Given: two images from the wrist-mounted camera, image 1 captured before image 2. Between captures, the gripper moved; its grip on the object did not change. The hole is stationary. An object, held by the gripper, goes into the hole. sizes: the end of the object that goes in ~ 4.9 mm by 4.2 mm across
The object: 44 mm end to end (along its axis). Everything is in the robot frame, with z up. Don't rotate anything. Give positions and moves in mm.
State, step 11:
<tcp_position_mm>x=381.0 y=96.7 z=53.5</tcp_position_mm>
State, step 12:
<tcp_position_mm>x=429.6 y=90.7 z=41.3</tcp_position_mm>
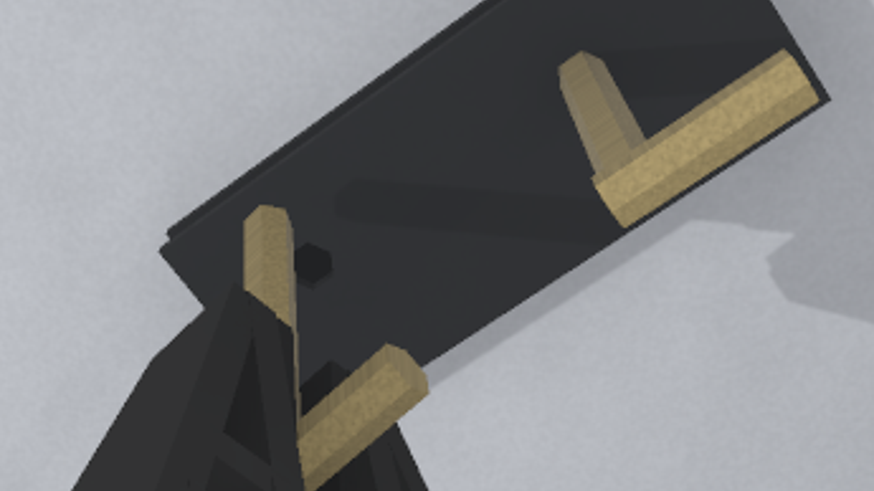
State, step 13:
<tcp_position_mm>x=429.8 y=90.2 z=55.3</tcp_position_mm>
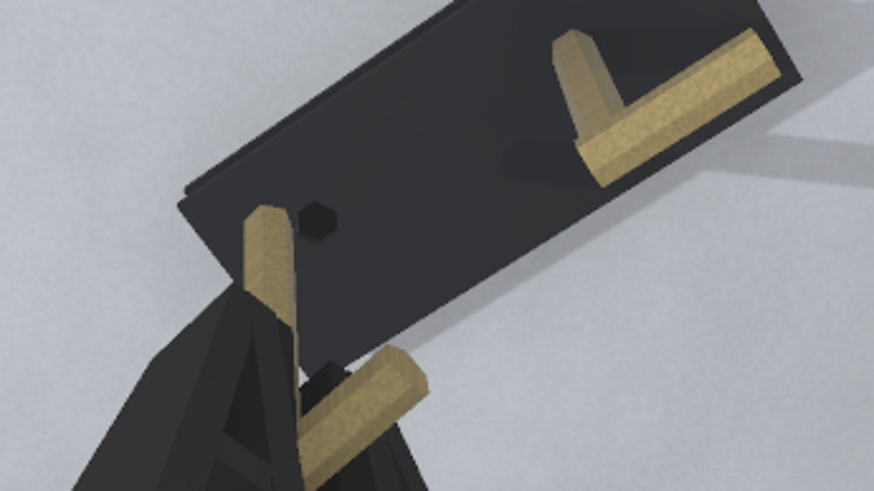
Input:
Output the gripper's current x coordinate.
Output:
429.8
